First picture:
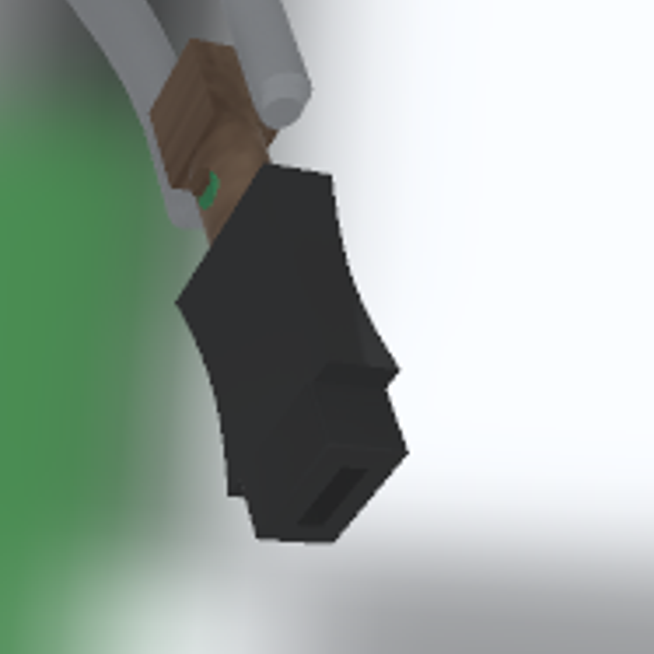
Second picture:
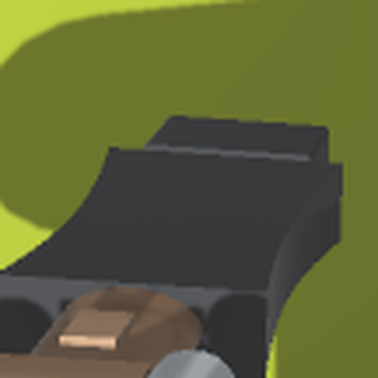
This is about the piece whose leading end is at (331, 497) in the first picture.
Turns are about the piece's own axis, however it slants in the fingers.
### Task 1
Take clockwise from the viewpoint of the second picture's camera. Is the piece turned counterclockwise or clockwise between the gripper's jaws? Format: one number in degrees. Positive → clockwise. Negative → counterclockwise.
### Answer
6
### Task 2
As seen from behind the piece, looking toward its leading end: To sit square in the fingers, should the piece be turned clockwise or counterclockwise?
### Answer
Counterclockwise
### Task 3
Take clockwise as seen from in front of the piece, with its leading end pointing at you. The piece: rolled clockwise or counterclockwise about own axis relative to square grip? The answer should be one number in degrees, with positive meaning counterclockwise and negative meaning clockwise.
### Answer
6
